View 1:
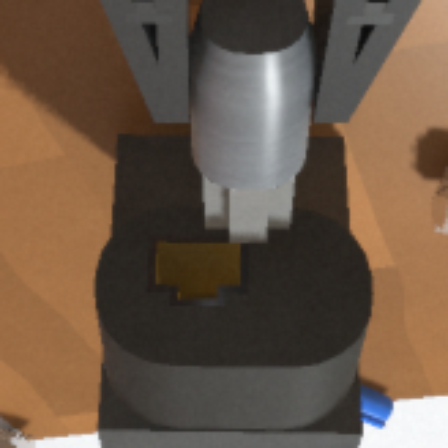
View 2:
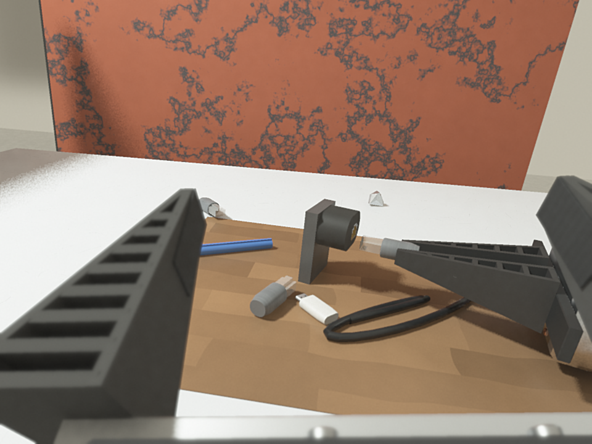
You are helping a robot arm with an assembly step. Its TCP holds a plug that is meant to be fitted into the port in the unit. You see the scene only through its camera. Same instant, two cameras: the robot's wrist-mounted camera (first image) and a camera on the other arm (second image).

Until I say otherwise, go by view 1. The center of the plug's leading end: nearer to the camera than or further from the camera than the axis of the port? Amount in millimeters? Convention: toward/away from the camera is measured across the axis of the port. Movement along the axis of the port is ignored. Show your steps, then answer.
View 1: leading end at (246, 208), port at (198, 263)
View 2: leading end at (361, 243), port at (354, 232)
Let g be the gap along the axis, d the offset away from view 1's camera, and s the offset to the right in view 1
s ≈ 6.6 mm
In view 1 it looks 7.6 mm out along the axis: 0.51 g + 0.86 d - 0.03 s = 7.6
In view 2 it looks 7.1 mm out along the axis: 0.98 g + 0.07 d - 0.19 s = 7.1
Solving: g = 8.2 mm, d = 4.2 mm
So: 4.2 mm further

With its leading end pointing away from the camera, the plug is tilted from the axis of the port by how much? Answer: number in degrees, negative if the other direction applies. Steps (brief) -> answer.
Leading end at (246, 208)
30 mm back along its center line: (251, 72)
If it were straight, that would be at (255, 65)
The difference has a component of 6.6 px nearer to the camera
At about 6.66 px/mm, that's 6.6 / 6.66 = 1.0 mm
Its back end leans asin(1.0 / 30) = 2° that way, so its leading end points further from the camera
So: 2

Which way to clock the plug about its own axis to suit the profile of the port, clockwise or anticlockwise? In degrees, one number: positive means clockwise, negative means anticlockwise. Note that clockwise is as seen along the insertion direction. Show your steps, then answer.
Across its leading end, its midline runs from (204, 209) to (288, 208)
Matched to the port, that would run from (204, 208) to (288, 209)
So it's rolled about 1° anticlockwise
So: 1
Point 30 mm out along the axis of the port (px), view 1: (197, 136)
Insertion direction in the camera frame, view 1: [0.00, 0.53, 0.85]
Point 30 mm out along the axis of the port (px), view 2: (394, 242)
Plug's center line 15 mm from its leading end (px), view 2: (382, 247)
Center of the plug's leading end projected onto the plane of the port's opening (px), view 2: (350, 240)
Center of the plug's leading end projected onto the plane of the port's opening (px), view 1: (244, 240)

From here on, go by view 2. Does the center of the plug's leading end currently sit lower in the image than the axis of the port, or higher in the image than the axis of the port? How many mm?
6.3 mm lower

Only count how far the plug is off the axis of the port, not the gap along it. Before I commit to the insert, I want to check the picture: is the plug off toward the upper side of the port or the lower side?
It's off toward the lower side in the picture.
